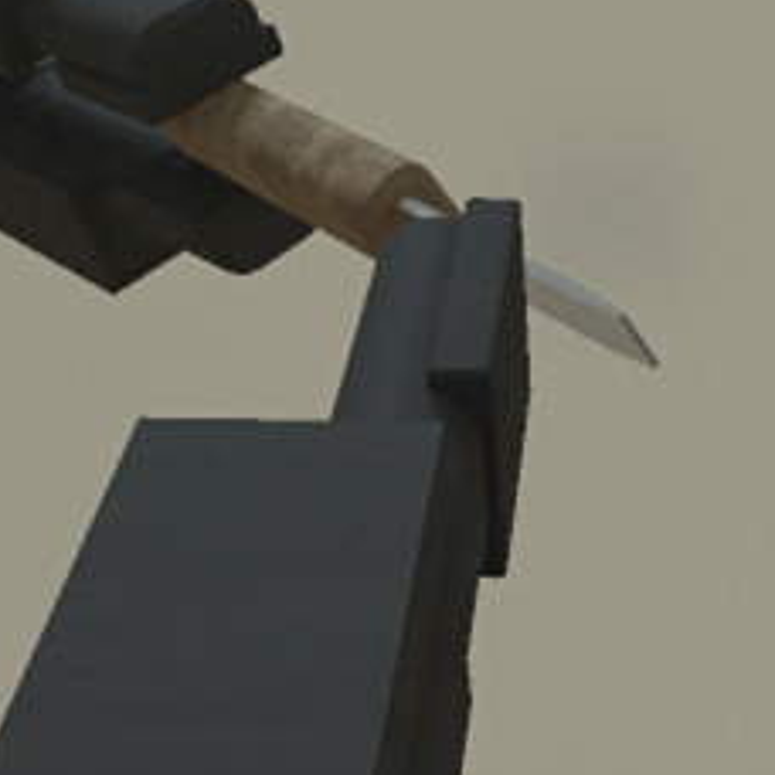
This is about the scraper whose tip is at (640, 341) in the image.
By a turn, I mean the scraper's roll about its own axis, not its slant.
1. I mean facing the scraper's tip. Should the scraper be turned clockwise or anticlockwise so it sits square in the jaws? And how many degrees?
Clockwise, 18 degrees
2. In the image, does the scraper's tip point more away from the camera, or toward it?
Toward
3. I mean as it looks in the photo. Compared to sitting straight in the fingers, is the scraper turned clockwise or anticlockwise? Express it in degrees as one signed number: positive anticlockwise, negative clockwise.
18
